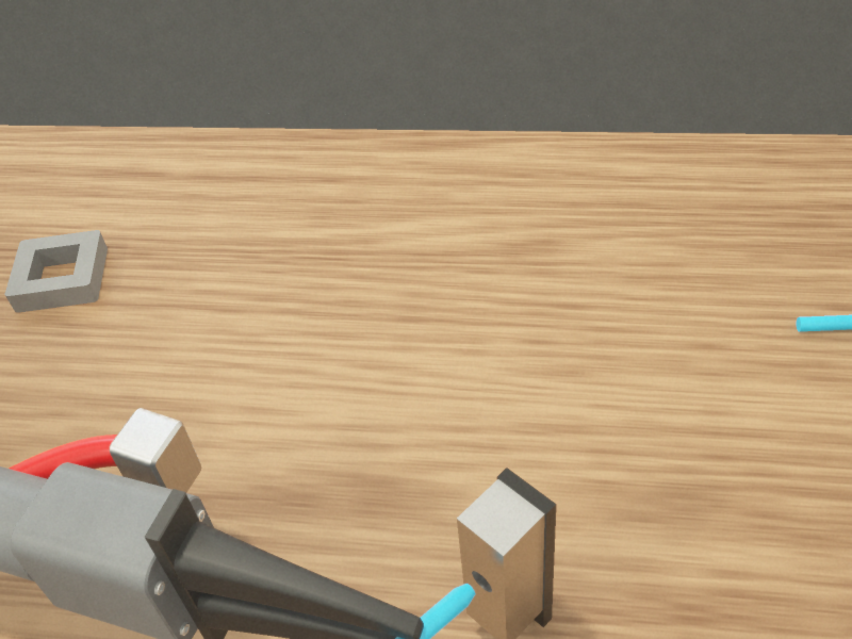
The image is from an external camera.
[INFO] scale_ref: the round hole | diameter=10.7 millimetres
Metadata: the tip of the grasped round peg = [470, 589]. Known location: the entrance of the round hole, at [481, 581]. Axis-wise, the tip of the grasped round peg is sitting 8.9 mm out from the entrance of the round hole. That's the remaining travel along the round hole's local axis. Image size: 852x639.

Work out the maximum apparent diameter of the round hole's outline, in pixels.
28 px

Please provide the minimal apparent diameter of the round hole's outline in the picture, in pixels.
9 px

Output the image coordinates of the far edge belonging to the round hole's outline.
[478, 584]

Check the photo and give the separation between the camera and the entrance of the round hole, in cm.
37.6 cm

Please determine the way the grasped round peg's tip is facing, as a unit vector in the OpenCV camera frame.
[0.75, -0.49, 0.44]

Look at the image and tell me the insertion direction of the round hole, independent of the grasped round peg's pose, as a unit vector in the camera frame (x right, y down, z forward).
[0.70, -0.55, 0.45]

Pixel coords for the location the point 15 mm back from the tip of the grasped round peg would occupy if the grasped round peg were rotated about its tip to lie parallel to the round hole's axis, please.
[442, 617]

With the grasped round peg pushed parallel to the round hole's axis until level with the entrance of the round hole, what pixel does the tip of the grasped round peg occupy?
[486, 573]

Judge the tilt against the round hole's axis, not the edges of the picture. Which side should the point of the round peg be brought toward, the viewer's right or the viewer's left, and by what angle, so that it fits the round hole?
The viewer's left, 4.2°

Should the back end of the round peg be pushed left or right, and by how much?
Right, 4.2°

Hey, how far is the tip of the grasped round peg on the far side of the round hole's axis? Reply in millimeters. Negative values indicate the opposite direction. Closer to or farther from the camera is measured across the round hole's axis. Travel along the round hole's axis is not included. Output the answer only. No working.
-10.6

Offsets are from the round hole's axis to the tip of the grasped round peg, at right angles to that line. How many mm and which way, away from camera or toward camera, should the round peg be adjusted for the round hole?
10.6 mm away from the camera.
